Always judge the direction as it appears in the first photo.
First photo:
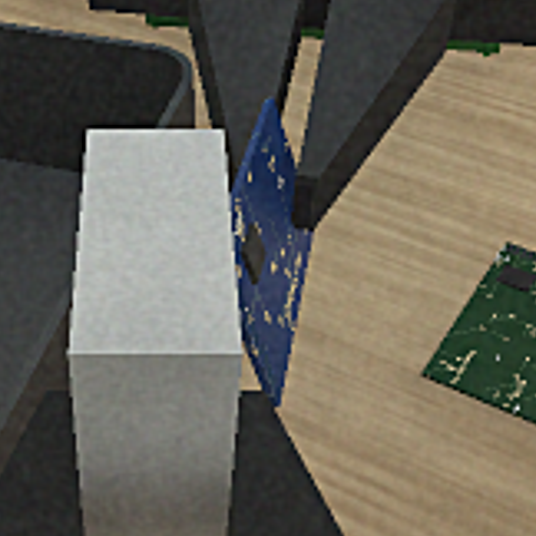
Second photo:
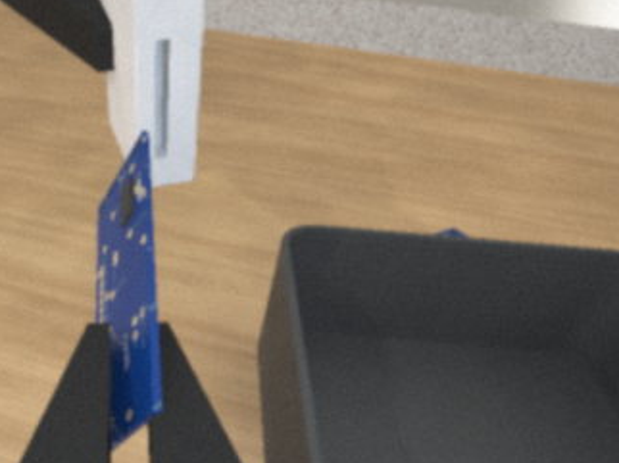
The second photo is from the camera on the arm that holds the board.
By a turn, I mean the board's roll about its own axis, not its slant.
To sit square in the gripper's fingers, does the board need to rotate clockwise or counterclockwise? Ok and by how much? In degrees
Clockwise, 24 deg
